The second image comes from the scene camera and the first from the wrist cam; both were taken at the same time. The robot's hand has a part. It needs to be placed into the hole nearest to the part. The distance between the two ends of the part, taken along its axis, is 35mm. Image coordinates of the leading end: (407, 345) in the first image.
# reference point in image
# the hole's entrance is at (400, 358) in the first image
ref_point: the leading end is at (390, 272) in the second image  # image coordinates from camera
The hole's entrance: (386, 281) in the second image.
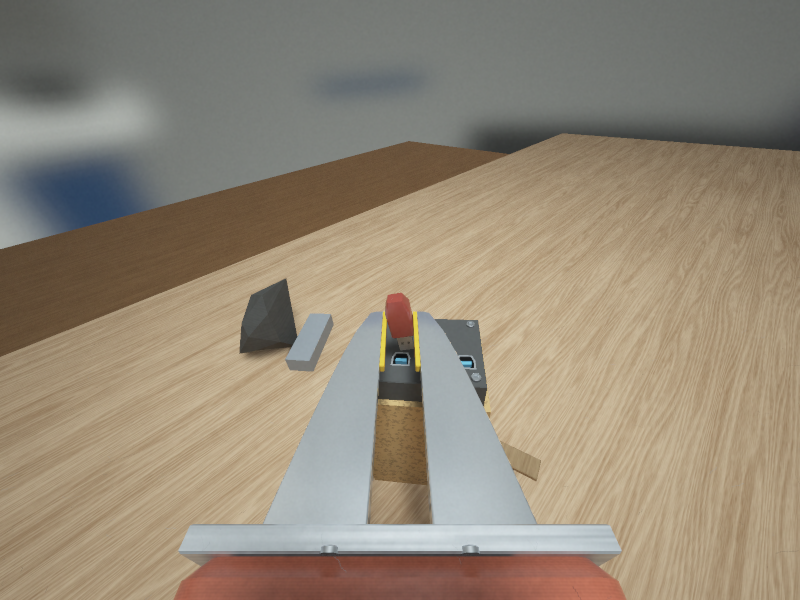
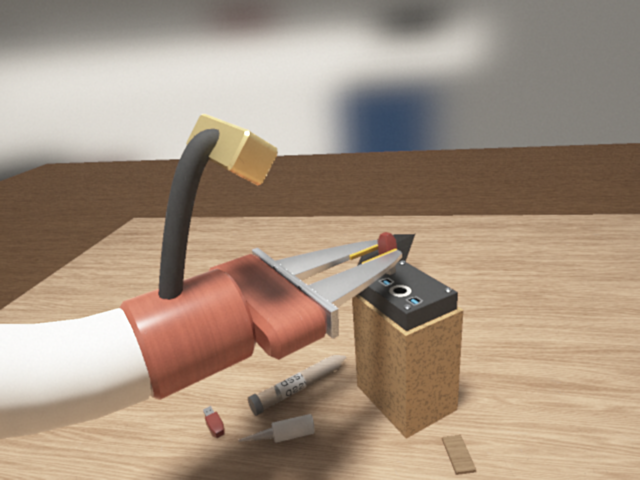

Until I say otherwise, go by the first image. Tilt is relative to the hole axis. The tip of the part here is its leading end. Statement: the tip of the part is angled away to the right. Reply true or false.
true

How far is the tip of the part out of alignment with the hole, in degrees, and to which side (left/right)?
8 degrees, right

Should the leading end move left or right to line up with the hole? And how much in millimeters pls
4.3 mm left

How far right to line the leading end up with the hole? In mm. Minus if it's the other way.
-4.3

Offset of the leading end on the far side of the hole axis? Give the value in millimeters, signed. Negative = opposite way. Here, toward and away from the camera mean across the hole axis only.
+0.8

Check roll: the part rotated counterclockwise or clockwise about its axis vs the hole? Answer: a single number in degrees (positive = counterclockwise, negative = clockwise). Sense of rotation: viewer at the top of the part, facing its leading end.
+7

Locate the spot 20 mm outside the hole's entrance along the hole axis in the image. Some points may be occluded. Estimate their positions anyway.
(398, 334)

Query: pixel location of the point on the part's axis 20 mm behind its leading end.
(400, 319)

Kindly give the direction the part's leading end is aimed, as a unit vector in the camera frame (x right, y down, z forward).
[0.19, 0.76, 0.62]

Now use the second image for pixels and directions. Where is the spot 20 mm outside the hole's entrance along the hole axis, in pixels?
(386, 261)

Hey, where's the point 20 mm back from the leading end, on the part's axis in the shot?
(387, 250)

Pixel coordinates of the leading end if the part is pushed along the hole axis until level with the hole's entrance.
(390, 283)

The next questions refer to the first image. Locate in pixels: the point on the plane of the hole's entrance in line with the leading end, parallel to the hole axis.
(408, 357)
